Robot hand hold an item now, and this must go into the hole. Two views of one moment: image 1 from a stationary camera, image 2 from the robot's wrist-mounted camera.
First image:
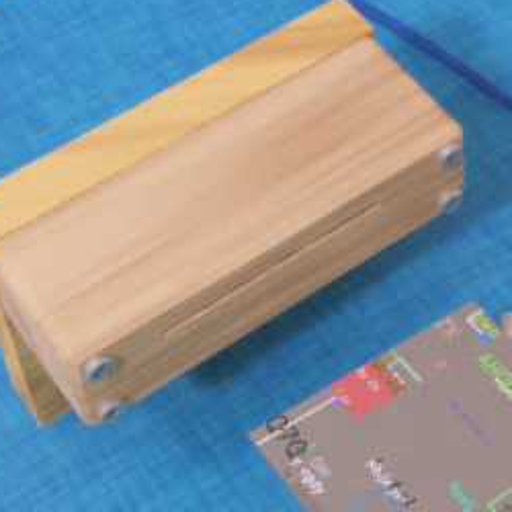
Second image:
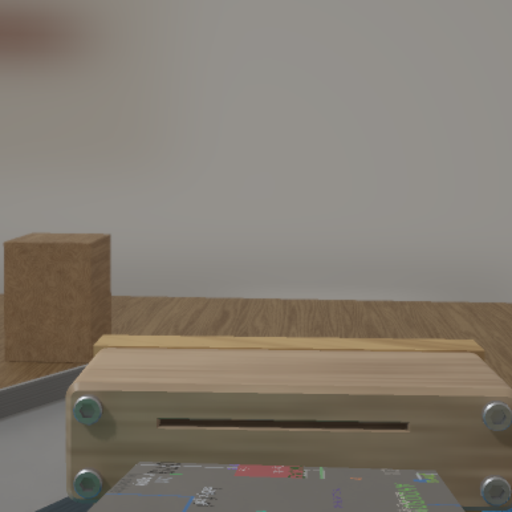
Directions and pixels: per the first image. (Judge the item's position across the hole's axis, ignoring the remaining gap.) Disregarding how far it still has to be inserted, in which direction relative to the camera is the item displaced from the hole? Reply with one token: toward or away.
toward
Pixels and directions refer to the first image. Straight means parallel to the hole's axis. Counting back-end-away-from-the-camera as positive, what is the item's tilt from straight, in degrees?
-10 degrees
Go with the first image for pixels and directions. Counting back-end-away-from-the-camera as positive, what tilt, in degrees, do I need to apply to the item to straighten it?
10 degrees
